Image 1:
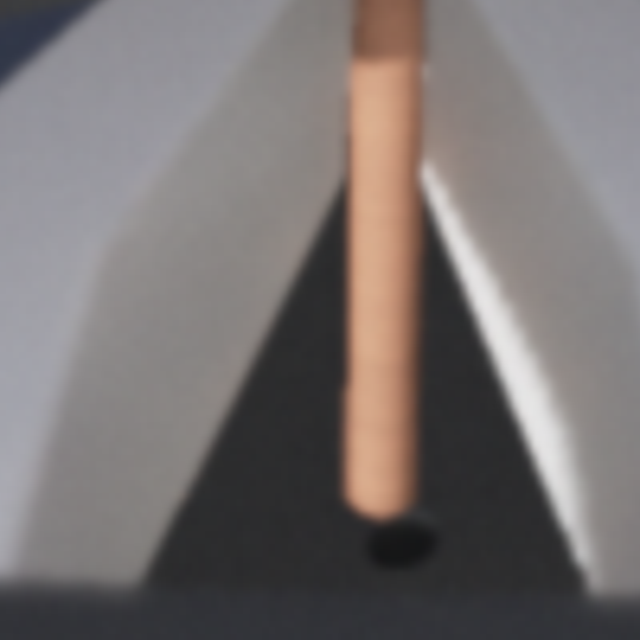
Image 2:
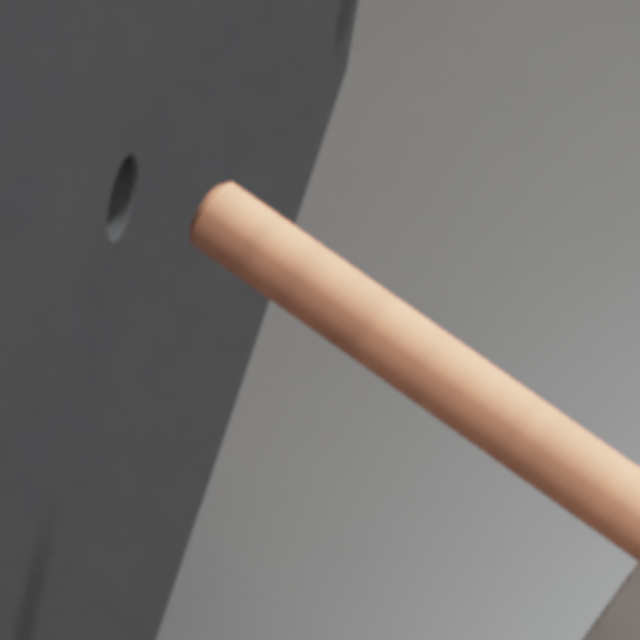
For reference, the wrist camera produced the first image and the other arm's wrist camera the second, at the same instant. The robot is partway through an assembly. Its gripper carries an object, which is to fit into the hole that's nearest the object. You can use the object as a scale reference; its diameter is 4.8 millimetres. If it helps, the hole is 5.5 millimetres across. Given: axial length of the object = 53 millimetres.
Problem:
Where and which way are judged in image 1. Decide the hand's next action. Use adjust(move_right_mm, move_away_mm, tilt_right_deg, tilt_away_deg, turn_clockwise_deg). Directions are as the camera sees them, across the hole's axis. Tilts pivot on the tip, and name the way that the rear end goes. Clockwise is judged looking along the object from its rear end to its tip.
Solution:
adjust(0.2, 0.6, -19, -9, 0)
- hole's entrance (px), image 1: (403, 540)
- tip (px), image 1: (382, 499)
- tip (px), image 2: (206, 209)
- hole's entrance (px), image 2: (122, 198)
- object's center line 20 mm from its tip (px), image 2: (452, 383)
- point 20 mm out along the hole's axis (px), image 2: (413, 264)
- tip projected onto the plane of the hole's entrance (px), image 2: (122, 190)
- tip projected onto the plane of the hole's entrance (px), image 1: (403, 546)
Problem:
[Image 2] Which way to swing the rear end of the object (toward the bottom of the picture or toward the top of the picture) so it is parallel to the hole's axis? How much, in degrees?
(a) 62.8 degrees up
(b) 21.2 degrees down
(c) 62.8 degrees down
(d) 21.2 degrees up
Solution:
d
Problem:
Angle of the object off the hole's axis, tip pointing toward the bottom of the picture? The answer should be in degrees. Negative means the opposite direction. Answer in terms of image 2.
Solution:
-21.2
